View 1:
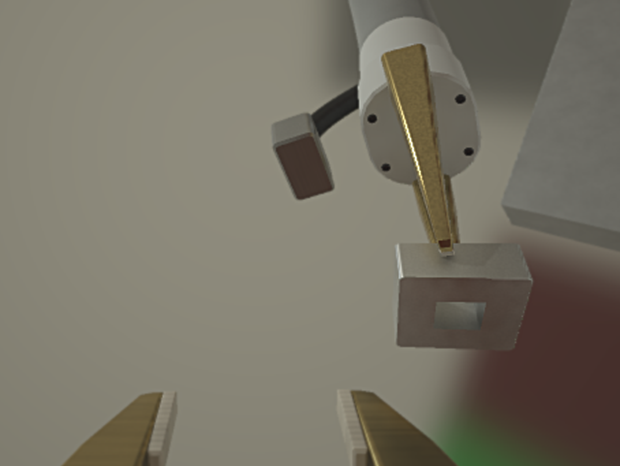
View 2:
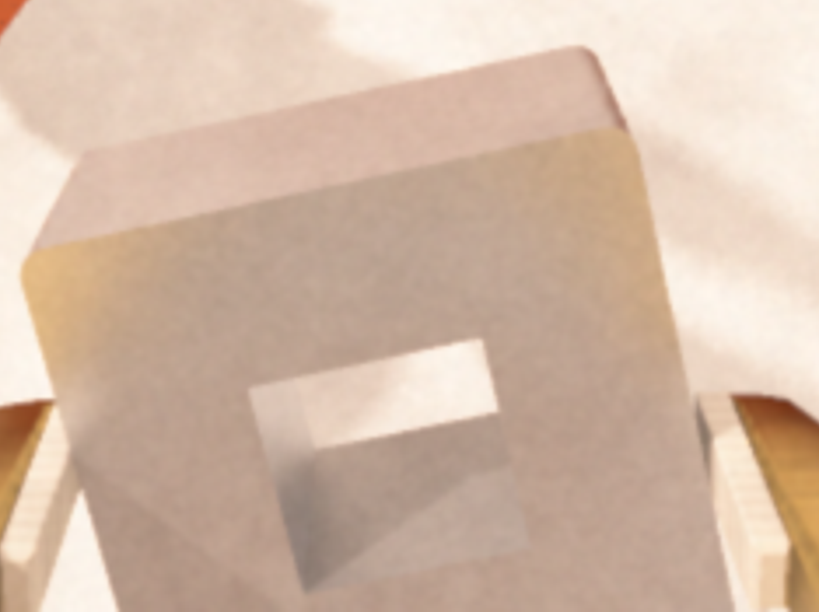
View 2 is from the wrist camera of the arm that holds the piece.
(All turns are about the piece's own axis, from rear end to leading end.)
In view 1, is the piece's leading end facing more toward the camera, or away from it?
toward
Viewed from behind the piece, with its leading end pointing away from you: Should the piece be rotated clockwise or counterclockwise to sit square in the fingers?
clockwise
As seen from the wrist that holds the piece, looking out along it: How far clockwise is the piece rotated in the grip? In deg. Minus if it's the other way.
-12
